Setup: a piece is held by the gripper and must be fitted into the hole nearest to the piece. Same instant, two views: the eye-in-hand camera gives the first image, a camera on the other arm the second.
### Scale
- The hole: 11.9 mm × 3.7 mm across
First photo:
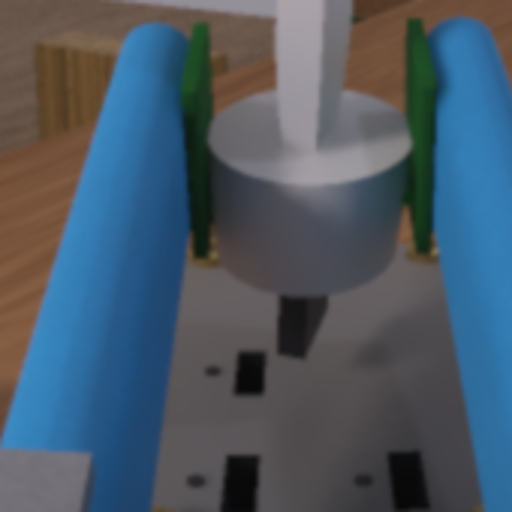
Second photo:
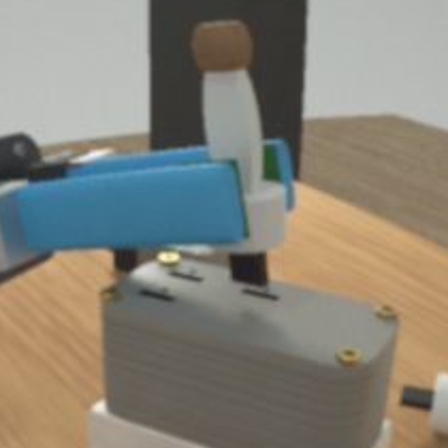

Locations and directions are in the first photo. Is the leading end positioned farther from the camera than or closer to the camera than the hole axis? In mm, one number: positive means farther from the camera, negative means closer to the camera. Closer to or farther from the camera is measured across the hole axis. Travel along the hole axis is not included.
-1
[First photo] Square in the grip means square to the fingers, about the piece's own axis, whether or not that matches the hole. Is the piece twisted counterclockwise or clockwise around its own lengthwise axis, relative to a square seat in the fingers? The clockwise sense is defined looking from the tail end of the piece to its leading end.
Clockwise
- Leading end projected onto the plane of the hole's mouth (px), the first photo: [303, 374]
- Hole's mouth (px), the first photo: [250, 372]
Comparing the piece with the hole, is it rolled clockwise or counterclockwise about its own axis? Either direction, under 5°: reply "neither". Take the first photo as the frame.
Clockwise
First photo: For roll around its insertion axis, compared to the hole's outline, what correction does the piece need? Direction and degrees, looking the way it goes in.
Counterclockwise 14°
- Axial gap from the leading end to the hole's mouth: 6 mm
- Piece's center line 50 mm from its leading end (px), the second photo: [230, 113]
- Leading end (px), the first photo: [302, 333]
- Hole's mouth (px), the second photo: [260, 294]
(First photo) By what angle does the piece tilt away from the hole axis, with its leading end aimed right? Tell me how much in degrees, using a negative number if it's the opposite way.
-3
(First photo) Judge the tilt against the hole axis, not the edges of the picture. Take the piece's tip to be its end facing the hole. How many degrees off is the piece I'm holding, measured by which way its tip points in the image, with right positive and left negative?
-3°
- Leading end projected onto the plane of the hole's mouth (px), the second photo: [249, 301]
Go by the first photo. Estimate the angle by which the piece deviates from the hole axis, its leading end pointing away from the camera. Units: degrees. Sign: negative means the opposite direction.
+8
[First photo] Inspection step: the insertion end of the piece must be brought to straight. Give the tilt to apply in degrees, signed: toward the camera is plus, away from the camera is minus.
8°
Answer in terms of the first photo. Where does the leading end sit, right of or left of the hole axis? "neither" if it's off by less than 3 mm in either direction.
Right
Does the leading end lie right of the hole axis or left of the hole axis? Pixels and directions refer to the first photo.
Right
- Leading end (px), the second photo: [250, 282]
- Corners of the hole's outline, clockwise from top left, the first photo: [237, 351], [266, 351], [264, 395], [232, 395]
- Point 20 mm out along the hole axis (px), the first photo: [245, 227]
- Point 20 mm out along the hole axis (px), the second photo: [263, 231]
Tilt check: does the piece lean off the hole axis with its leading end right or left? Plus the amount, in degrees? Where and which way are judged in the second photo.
Right, 8°
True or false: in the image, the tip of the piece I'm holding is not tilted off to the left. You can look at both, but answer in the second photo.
True
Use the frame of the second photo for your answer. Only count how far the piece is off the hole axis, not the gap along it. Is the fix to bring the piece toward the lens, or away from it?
Away from the lens, 6 mm.
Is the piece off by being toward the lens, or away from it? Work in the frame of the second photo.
Toward the lens, 6 mm.
